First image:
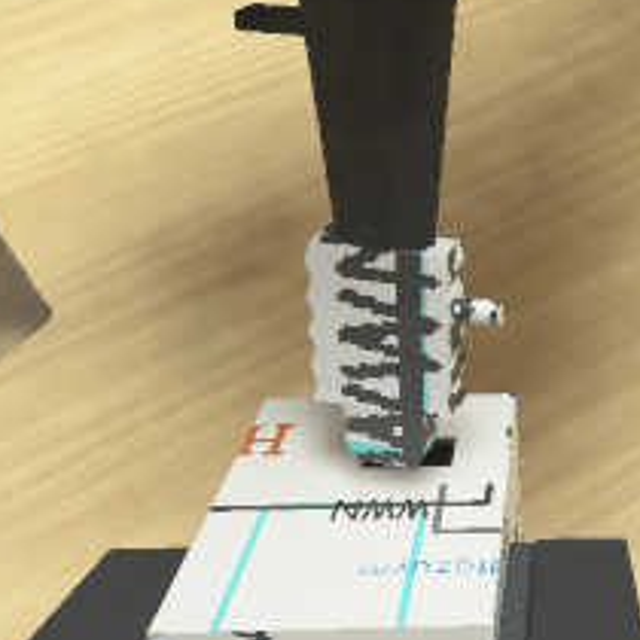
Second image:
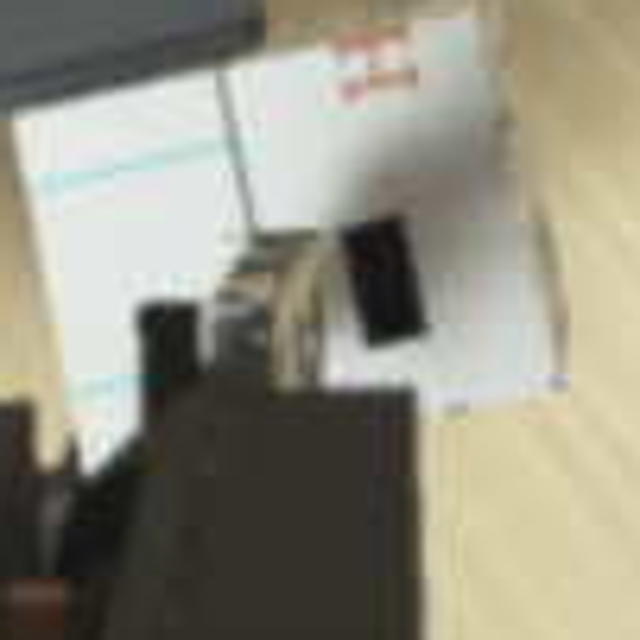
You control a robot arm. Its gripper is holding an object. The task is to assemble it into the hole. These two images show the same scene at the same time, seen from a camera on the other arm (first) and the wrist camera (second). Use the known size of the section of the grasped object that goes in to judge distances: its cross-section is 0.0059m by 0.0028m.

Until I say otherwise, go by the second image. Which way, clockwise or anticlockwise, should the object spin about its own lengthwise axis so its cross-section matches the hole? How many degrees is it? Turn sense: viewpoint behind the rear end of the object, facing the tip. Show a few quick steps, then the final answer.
Across its tip, its midline runs from (286, 301) to (323, 301)
Matched to the hole, that would run from (287, 305) to (323, 297)
So it's rolled about 12° clockwise
Final answer: Anticlockwise, 12°
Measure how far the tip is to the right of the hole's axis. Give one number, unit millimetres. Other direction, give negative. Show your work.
Tip at (305, 301), hole at (383, 282)
Gap along the axis ≈ 2.4 mm
Pushed straight in, it lands at (311, 291)
Its miss has a component of 72.4 px to the left
Scale that way ≈ 17.98 px/mm
Offset = 72.4 / 17.98 = 4.0 mm
Final answer: -4.0
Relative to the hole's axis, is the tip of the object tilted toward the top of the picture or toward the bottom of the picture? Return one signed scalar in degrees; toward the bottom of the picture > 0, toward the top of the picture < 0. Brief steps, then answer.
Tip at (305, 301)
10 mm back along its center line: (272, 358)
If it were straight, that would be at (276, 347)
The difference has a component of 11.0 px toward the bottom of the picture
At about 20.57 px/mm, that's 11.0 / 20.57 = 0.5 mm
Its rear end leans asin(0.5 / 10) = 3° that way, so its tip points toward the top of the picture
Final answer: -3
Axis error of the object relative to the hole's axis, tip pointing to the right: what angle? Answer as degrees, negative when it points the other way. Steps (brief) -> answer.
Tip at (305, 301)
10 mm back along its center line: (272, 358)
If it were straight, that would be at (276, 347)
The difference has a component of 4.3 px to the left
At about 19.92 px/mm, that's 4.3 / 19.92 = 0.2 mm
Its rear end leans asin(0.2 / 10) = 1° that way, so its tip points to the right
Final answer: 1
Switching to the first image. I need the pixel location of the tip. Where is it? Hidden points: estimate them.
(393, 456)
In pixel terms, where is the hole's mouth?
(409, 452)
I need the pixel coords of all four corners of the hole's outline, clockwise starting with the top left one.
(372, 441), (452, 439), (447, 463), (365, 465)
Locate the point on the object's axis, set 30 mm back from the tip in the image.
(378, 60)
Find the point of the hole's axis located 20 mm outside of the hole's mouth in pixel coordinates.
(390, 212)
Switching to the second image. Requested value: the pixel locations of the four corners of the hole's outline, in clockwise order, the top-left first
(343, 232), (398, 219), (424, 332), (368, 345)
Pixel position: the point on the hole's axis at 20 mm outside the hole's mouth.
(337, 378)
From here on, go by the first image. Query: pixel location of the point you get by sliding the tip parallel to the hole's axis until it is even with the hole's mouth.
(395, 484)
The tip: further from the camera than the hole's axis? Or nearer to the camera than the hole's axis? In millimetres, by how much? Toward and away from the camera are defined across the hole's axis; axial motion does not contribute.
Nearer, 3.9 mm
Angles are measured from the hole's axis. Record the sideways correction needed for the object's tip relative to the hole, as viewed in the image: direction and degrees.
Right, 2°
